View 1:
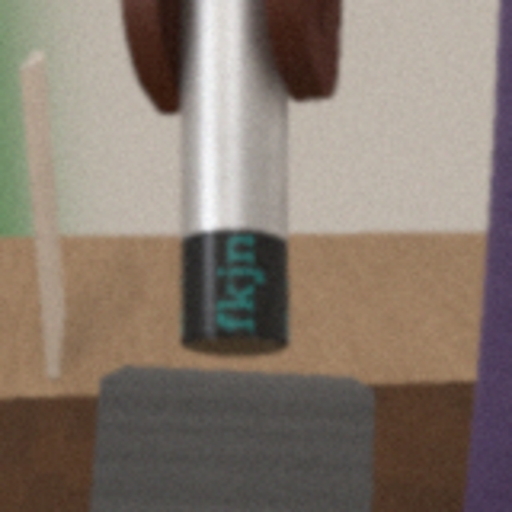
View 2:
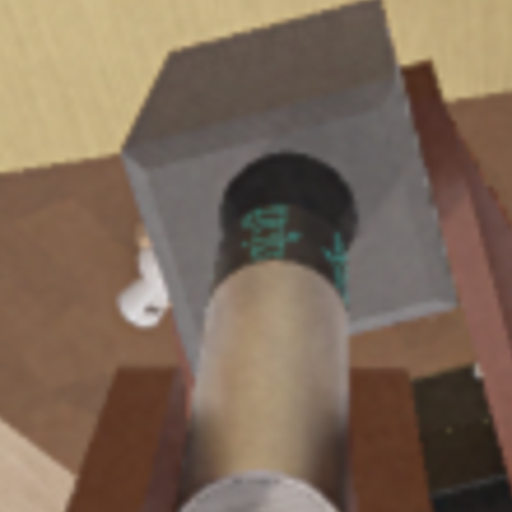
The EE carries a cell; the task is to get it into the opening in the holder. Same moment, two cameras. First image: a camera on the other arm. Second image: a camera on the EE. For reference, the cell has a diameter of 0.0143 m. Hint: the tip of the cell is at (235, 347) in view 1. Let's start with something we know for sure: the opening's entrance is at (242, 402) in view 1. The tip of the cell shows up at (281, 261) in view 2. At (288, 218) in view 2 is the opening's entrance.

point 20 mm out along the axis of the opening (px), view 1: (249, 262)
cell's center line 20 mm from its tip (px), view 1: (234, 198)
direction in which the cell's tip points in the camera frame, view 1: [0.00, 1.00, -0.04]
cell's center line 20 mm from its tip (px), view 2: (274, 355)
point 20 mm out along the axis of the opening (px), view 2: (283, 278)
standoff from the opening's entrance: 6.8 mm
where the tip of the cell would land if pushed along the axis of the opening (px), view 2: (283, 242)
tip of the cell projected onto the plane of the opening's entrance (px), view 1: (232, 397)
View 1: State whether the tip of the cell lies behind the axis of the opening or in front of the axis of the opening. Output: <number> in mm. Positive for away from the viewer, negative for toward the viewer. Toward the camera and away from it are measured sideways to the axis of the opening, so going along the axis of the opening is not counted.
-2.5
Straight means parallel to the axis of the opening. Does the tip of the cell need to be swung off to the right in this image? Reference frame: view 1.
No.
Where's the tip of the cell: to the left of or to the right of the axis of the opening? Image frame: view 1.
left
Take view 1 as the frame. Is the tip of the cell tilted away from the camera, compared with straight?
Yes
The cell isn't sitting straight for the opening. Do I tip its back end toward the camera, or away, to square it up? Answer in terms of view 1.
Away
